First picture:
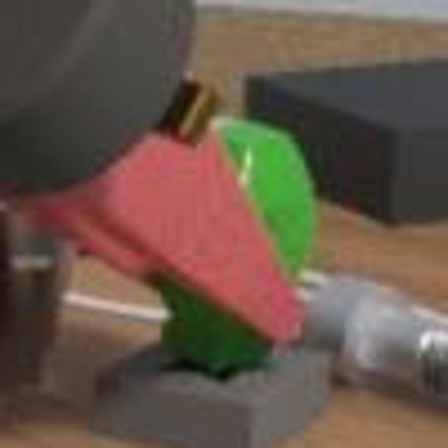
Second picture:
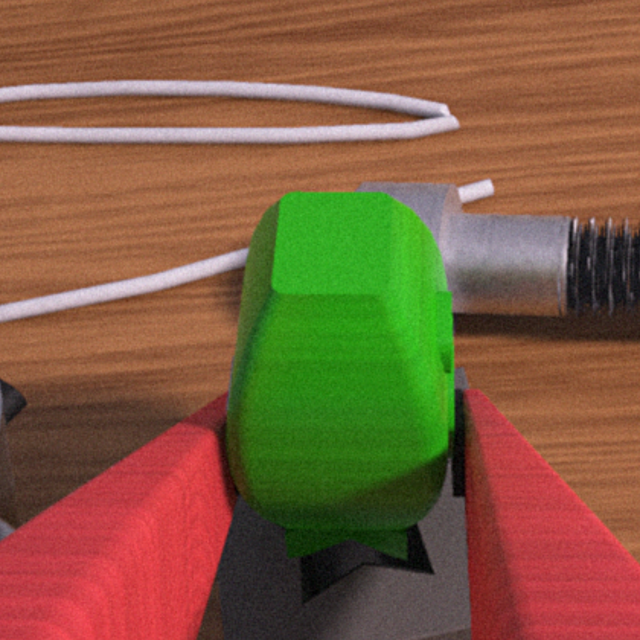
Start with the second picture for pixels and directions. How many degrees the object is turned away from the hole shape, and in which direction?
11° clockwise

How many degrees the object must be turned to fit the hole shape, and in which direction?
11° counterclockwise

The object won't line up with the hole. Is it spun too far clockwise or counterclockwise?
It's spun 11° too far clockwise.

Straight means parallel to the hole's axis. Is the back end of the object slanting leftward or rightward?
It slants rightward.
